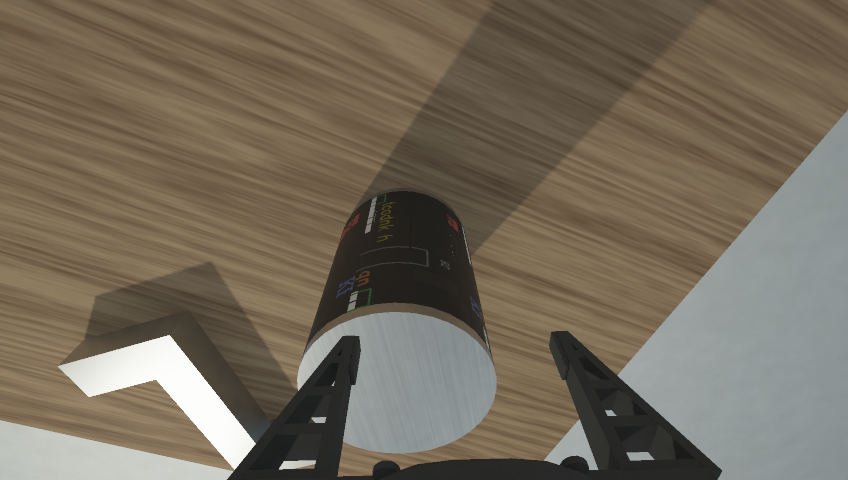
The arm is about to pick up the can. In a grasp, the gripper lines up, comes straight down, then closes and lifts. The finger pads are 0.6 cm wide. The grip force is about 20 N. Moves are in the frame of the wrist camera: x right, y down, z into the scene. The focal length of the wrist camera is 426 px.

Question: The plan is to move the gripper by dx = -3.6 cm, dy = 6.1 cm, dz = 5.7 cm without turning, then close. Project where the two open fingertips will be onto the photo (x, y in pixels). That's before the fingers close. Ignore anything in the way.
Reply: (296, 449) and (428, 446)

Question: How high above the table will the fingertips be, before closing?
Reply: 10.2 cm

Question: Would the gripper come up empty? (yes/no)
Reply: yes

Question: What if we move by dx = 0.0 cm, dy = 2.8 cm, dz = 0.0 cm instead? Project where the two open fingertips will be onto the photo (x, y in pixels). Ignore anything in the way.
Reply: (360, 435) and (549, 431)

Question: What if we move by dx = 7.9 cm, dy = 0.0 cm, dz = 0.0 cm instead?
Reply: (619, 342) and (807, 338)
